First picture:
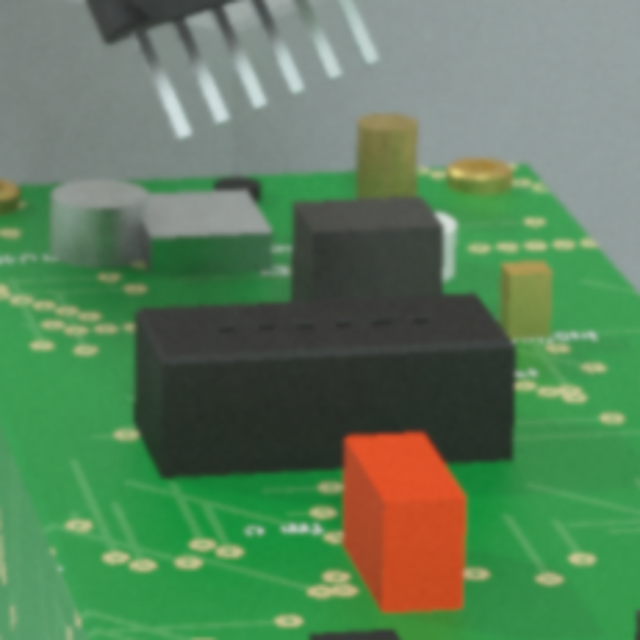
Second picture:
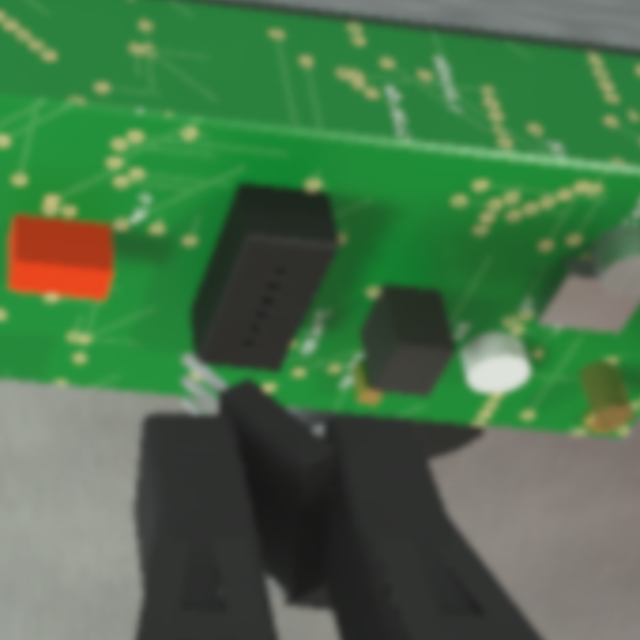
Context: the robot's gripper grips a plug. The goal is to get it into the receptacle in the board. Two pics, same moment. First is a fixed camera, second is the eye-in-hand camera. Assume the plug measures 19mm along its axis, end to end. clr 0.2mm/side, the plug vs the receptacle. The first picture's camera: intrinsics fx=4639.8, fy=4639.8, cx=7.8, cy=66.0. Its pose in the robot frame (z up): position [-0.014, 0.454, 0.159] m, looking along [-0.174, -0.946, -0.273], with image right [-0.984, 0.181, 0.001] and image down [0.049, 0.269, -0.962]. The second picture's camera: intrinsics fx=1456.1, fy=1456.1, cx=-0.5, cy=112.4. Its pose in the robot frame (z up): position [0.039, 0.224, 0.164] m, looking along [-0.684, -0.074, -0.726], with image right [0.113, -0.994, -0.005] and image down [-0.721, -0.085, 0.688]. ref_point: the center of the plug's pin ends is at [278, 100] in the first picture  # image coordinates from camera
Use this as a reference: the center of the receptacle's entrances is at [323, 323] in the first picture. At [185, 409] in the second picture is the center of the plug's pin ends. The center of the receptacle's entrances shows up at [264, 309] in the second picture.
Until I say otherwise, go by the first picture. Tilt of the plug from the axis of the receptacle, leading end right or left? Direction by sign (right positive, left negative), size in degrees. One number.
25

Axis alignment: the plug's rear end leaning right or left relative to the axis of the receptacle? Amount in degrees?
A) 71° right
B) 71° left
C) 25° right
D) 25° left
D

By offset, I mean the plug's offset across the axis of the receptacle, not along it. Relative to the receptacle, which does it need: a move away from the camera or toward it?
away

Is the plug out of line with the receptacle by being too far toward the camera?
Yes

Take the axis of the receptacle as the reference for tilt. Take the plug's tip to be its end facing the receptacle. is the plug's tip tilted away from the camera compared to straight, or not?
no

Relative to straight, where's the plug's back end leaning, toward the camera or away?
It's leaning away from the camera.

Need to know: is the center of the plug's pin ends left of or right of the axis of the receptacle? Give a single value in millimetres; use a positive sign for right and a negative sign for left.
-3.1

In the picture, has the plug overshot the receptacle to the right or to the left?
It has overshot to the left.

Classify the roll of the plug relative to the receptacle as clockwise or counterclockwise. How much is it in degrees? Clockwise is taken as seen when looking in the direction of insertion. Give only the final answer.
7° counterclockwise

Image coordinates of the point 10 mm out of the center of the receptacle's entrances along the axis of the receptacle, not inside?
[326, 174]

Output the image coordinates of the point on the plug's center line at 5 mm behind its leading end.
[245, 25]

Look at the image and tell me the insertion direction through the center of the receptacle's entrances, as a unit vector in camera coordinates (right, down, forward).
[0.00, 0.96, 0.27]

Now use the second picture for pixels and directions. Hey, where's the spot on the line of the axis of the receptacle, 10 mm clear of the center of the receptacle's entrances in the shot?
[276, 383]

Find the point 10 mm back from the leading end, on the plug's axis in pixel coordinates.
[249, 468]

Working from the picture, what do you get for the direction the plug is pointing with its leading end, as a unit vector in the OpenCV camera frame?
[-0.49, -0.38, 0.78]

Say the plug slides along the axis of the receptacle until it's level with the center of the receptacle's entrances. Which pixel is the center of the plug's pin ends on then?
[170, 265]

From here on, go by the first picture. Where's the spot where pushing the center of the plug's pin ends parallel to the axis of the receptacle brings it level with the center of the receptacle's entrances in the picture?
[273, 391]

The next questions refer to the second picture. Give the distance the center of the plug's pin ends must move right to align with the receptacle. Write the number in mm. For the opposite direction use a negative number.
9.5
